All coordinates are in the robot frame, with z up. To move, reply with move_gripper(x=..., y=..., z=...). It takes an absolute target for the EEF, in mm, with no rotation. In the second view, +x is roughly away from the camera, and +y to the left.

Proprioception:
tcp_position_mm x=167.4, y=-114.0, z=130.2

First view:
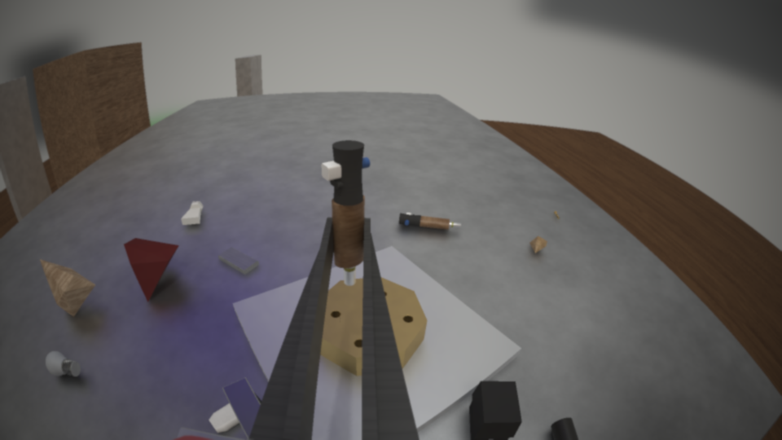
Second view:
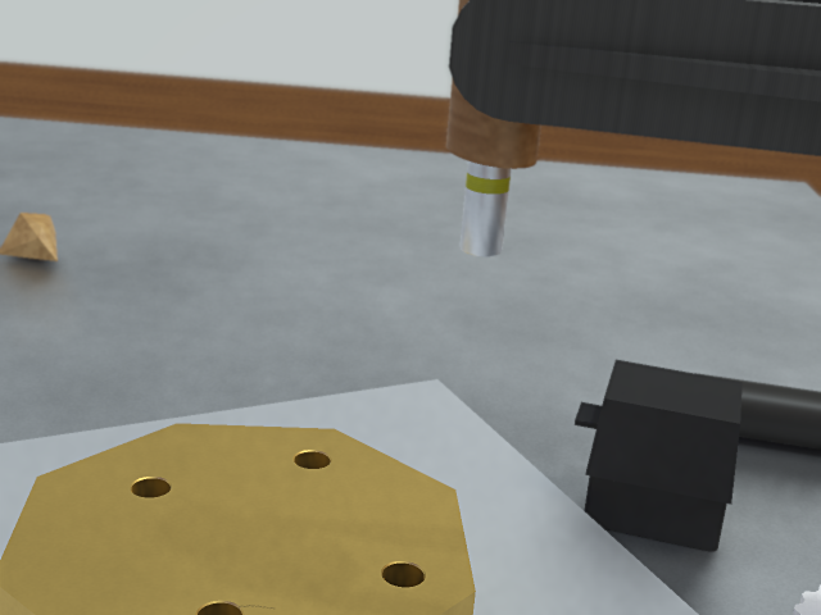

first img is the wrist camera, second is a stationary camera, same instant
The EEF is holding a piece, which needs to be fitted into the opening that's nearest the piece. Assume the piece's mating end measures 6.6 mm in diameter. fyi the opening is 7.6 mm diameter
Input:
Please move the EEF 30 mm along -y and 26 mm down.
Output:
move_gripper(x=167.4, y=-144.0, z=104.2)
